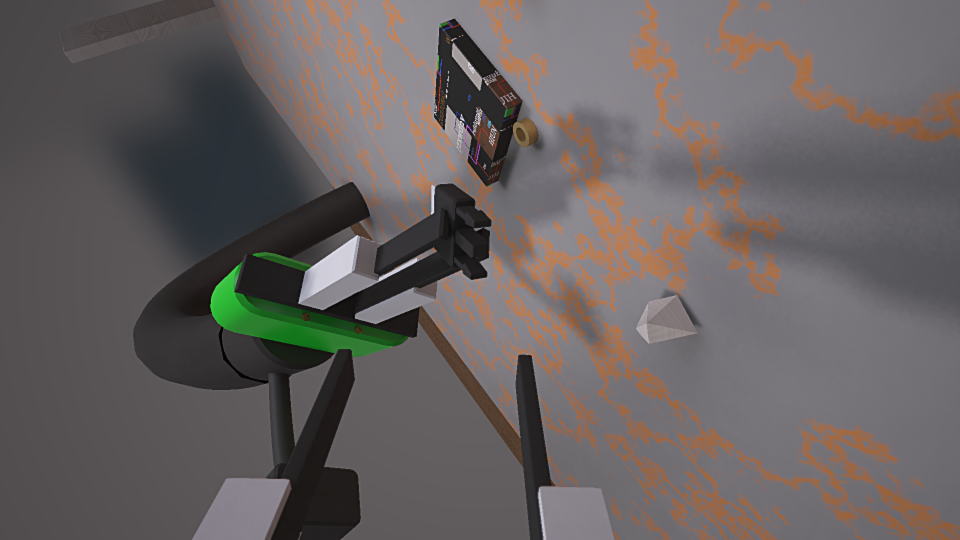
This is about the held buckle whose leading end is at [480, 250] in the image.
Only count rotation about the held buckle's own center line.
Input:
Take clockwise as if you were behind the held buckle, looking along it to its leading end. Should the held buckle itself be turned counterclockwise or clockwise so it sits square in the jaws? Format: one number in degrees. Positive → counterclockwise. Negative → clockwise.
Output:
29.0
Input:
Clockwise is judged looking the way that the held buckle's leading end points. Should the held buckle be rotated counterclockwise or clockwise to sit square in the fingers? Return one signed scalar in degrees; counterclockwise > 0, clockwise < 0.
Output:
29.0
